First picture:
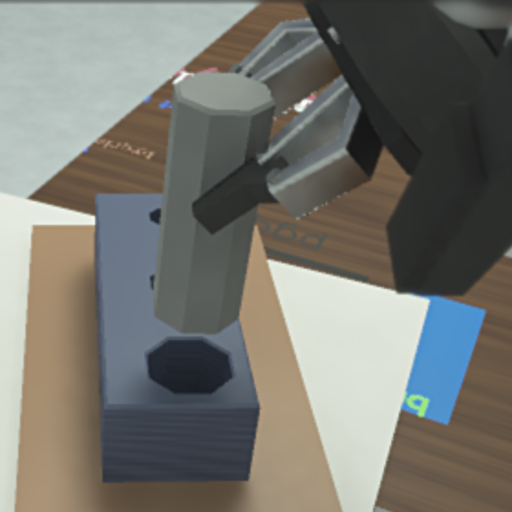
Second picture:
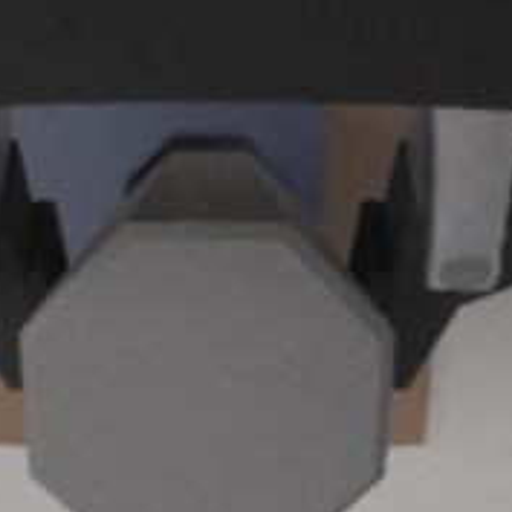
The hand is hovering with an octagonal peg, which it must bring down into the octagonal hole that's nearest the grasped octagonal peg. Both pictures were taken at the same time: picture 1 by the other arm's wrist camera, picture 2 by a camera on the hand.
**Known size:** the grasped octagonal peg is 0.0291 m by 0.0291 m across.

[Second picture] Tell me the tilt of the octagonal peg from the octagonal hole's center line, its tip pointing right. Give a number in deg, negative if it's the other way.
0

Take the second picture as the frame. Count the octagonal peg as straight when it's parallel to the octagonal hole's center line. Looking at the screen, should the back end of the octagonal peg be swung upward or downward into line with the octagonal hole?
downward

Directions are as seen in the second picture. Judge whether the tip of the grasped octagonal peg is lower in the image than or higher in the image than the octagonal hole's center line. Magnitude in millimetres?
0 mm
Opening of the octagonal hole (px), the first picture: (189, 364)
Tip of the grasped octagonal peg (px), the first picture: (194, 310)
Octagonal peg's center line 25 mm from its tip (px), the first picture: (202, 250)
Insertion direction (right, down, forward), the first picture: [-0.02, 0.81, 0.59]
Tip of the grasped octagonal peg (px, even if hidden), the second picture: (209, 240)
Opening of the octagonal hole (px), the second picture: (208, 215)
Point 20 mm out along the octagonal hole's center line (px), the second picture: (208, 235)
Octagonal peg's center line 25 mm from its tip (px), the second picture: (208, 270)
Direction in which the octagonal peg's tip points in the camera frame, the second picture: [0.00, -0.31, 0.95]
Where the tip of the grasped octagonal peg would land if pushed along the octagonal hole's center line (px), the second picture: (209, 215)
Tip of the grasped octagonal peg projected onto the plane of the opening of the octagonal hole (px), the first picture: (189, 364)
